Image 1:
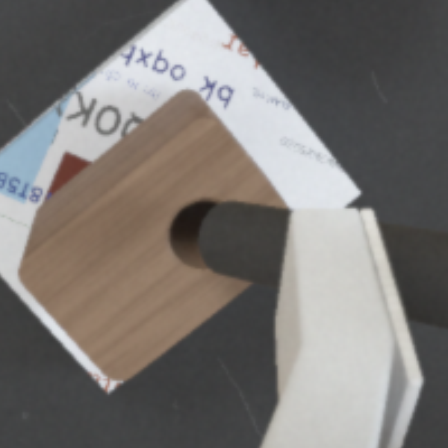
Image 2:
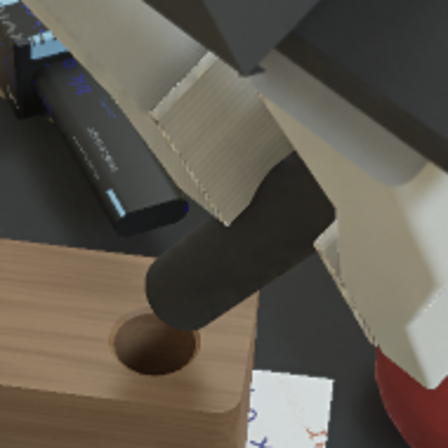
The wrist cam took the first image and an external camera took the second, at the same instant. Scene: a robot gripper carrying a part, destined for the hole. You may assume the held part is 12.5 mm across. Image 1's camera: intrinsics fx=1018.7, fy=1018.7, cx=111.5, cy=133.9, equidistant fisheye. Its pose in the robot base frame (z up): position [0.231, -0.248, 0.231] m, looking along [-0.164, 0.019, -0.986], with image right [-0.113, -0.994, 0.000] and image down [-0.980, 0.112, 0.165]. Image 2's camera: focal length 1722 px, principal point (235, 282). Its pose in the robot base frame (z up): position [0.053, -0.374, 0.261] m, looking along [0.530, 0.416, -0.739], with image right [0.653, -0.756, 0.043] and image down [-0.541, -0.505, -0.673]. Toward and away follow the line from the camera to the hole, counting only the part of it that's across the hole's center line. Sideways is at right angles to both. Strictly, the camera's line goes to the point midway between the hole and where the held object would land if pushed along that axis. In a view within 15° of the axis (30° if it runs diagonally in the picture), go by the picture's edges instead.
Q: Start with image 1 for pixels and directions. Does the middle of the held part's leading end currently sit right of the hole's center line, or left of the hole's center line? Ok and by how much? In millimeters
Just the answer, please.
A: right, 3.7 mm

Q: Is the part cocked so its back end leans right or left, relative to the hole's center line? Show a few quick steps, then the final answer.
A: Leading end at (228, 238)
30 mm back along its center line: (357, 263)
If it were straight, that would be at (253, 295)
The difference has a component of 111.8 px right
At about 7.12 px/mm, that's 111.8 / 7.12 = 15.7 mm
Its back end leans asin(15.7 / 30) = 32° that way, so its leading end points left
=> right

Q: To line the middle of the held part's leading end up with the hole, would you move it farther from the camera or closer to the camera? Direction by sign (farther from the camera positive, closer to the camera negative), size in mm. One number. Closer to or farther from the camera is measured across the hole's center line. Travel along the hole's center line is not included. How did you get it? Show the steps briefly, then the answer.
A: Image 1: leading end at (228, 238), hole at (205, 236)
Image 2: leading end at (182, 291), hole at (154, 340)
Let g be the gap along the axis, d the offset away from image 1's camera, and s the offset to the right in image 1
s ≈ 3.7 mm
In image 1 it looks 1.5 mm out along the axis: 0.28 g + 0.96 d - 0.04 s = 1.5
In image 2 it looks 7.4 mm out along the axis: 0.65 g - 0.68 d - 0.35 s = 7.4
Solving: g = 11.6 mm, d = -1.7 mm
=> 1.7
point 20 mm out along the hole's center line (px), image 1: (216, 269)
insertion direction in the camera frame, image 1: [0.00, -0.17, 0.99]
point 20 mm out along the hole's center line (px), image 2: (155, 251)
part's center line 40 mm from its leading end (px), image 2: (317, 193)
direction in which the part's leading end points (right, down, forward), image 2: [-0.46, 0.32, 0.82]
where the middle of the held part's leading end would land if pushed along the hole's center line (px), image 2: (181, 342)
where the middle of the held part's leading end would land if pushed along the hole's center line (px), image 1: (221, 220)
